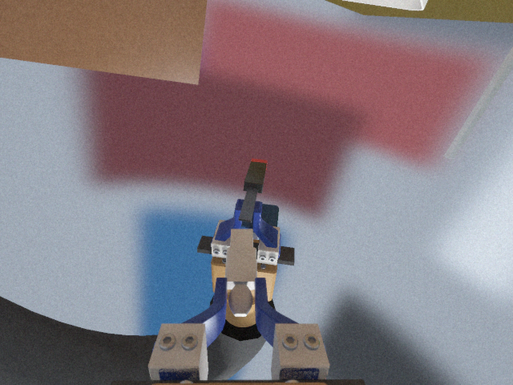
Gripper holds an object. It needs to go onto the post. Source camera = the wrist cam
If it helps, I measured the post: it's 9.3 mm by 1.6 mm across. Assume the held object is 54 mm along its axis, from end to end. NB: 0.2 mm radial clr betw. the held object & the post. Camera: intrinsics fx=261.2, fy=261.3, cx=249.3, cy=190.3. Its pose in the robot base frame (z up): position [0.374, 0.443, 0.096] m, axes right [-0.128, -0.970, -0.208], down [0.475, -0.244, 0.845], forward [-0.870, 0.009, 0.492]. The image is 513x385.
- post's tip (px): x=244, y=220
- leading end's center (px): x=241, y=232
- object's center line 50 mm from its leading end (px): x=240, y=307
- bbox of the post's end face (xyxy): [238, 219, 250, 222]
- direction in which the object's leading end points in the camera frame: [-0.01, -0.65, 0.76]
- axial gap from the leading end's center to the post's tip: 0.0138 m
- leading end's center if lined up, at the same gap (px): x=241, y=232
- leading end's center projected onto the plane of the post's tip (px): x=244, y=220
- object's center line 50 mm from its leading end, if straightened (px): x=227, y=290
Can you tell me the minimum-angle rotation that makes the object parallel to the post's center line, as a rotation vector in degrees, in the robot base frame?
[1, 14, 10]
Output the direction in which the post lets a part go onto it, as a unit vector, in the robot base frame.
[-1.00, 0.00, 0.06]
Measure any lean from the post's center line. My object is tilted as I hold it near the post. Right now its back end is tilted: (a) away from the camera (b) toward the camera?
a
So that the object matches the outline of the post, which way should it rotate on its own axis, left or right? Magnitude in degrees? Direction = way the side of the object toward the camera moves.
right, 3 deg
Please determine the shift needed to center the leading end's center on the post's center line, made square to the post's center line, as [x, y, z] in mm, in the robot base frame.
[0.0, -0.1, 0.0]
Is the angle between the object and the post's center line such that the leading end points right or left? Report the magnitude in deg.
left, 10 deg
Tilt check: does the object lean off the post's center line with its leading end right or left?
left
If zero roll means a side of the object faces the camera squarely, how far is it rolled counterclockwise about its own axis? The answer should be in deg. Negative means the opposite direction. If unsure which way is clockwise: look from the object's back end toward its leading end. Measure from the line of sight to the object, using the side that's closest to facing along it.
0
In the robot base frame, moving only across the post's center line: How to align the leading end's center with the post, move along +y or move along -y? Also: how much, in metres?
-y, 0.0001 m
